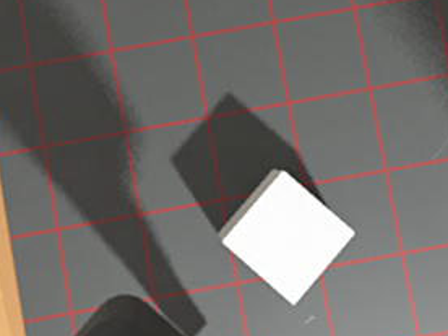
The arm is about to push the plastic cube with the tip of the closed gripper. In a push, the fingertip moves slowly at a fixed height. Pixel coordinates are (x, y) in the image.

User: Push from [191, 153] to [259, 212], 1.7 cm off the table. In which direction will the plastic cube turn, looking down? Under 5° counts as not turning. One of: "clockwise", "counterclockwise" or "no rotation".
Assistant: no rotation
